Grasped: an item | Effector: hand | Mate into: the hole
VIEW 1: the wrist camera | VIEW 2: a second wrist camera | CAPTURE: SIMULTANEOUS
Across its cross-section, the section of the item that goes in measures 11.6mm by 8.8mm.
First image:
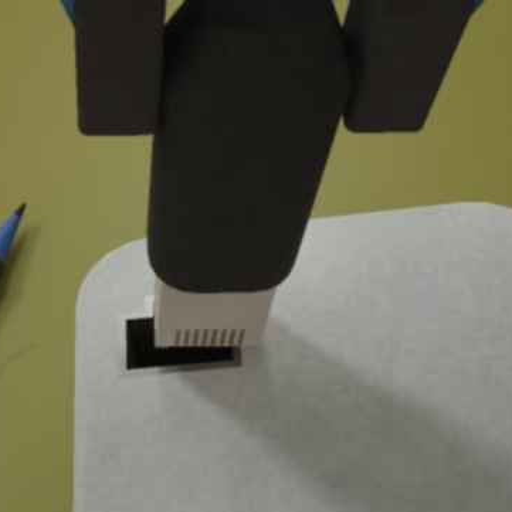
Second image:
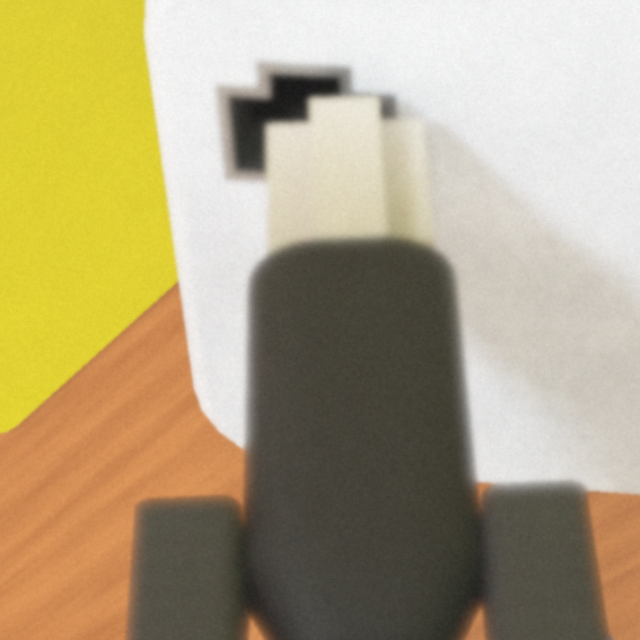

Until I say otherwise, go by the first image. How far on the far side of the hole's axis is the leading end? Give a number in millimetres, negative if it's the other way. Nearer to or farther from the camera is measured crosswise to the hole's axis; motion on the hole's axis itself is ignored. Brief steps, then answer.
The first image: leading end at [205, 321], hole at [178, 339]
The second image: leading end at [346, 153], hole at [307, 138]
Let g be the gap along the axis, d the offset away from the first image's camera, and s the offset to the right in the first image
s ≈ 3.4 mm
In the first image it looks 1.5 mm out along the axis: 0.57 g + 0.82 d - 0.02 s = 1.5
In the second image it looks 0.3 mm out along the axis: 0.59 g - 0.77 d - 0.26 s = 0.3
Solving: g = 2.4 mm, d = 0.3 mm
So: +0.3

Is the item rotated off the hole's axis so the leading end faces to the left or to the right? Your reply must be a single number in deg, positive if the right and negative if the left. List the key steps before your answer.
Leading end at [205, 321]
30 mm back along its center line: [238, 142]
If it were straight, that would be at [181, 122]
The difference has a component of 53.4 px to the right
At about 11.76 px/mm, that's 53.4 / 11.76 = 4.5 mm
Its back end leans asin(4.5 / 30) = 9° that way, so its leading end points to the left
So: -9

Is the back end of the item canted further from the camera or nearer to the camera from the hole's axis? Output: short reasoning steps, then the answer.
Leading end at [205, 321]
30 mm back along its center line: [238, 142]
If it were straight, that would be at [181, 122]
The difference has a component of 25.8 px nearer to the camera
At about 8.38 px/mm, that's 25.8 / 8.38 = 3.1 mm
Its back end leans asin(3.1 / 30) = 6° that way, so its leading end points further from the camera
So: nearer

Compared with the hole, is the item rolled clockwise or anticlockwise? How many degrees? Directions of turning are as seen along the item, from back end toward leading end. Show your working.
Across its leading end, its midline runs from [154, 321] to [257, 320]
Matched to the hole, that would run from [154, 321] to [257, 320]
So it's rolled about 0°
So: 0°

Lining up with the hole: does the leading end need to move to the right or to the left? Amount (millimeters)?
3.4 mm left
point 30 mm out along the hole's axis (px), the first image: [145, 151]
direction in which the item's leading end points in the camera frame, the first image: [0.01, 0.43, 0.90]
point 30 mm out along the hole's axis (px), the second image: [237, 408]
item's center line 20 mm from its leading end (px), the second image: [354, 348]
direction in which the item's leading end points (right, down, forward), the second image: [-0.04, -0.79, 0.61]
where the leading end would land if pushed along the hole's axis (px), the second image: [350, 135]
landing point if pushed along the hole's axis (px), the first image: [207, 333]

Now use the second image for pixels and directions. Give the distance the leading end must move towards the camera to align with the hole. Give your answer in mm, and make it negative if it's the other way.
-1.3

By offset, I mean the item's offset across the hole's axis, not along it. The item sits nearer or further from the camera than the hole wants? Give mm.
Nearer, 1.3 mm.
